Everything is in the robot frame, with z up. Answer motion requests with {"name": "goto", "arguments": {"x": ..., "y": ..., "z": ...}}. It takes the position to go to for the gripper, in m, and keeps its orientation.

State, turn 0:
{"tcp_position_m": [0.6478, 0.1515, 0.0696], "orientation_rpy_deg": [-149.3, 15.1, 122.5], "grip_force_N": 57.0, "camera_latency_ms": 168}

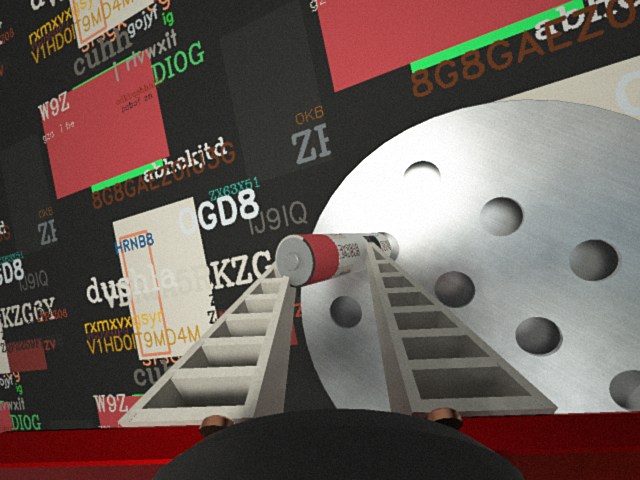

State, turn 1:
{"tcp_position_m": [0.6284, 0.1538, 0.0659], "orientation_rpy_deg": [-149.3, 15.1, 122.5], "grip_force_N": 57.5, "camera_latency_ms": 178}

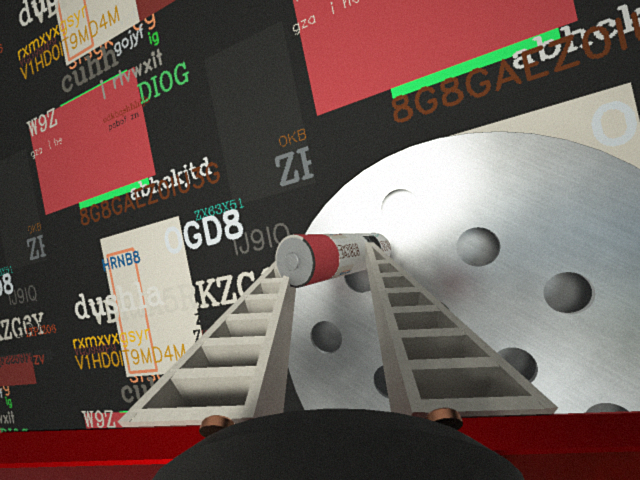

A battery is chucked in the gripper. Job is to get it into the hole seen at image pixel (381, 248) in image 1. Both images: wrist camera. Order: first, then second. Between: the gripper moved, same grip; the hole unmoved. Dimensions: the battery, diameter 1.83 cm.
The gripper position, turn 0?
[0.6478, 0.1515, 0.0696]
